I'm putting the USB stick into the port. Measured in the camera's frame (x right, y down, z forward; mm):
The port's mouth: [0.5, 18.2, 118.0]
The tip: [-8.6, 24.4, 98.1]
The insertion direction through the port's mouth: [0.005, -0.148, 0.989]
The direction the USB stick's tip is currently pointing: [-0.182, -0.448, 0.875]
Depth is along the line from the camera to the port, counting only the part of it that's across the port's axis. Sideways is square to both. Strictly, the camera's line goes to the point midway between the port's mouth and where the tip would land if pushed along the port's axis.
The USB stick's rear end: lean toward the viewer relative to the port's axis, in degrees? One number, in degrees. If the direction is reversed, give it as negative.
-17.2
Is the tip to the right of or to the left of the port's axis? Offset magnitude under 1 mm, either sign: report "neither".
left
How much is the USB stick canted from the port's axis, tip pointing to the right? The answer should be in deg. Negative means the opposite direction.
-12.9
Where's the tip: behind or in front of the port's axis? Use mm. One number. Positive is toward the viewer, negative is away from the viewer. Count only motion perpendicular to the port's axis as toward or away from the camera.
-4.3
